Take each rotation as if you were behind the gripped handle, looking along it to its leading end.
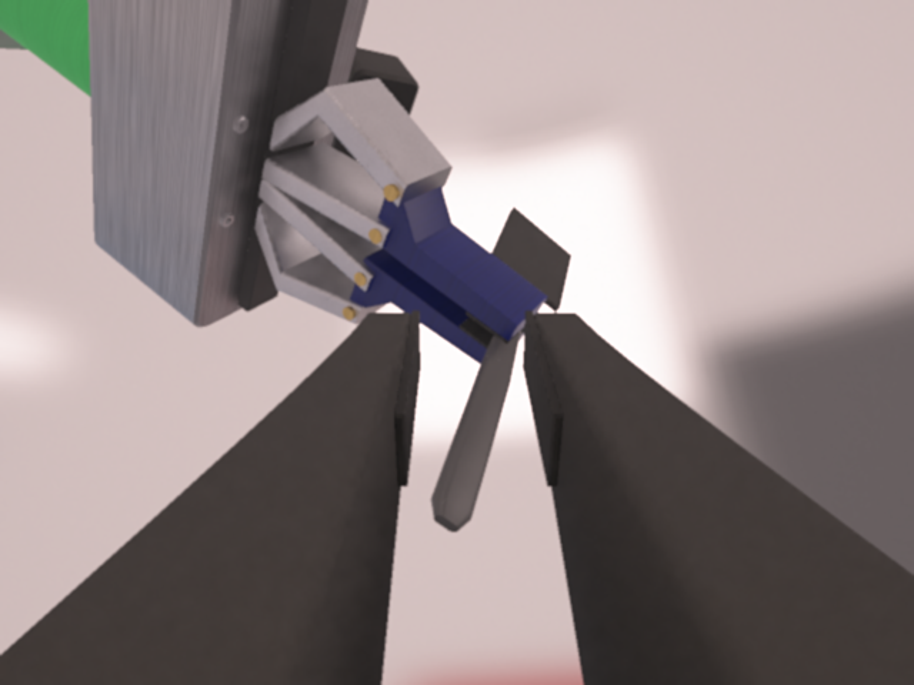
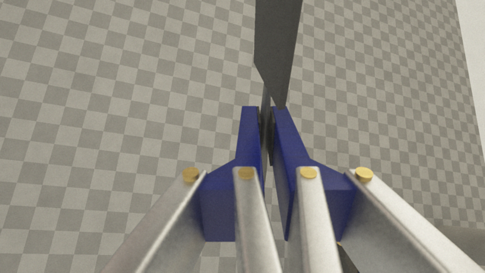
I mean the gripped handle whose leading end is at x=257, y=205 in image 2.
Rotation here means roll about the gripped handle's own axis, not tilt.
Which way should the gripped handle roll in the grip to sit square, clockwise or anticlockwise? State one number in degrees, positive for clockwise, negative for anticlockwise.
+14.5
